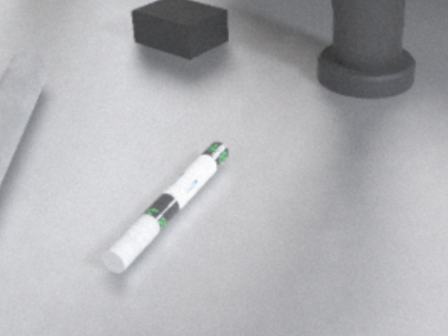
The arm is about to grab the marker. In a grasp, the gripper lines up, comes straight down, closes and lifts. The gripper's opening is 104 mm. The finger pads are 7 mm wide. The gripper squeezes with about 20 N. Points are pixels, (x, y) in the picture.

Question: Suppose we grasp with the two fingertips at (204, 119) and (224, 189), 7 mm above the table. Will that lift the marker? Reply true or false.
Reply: false
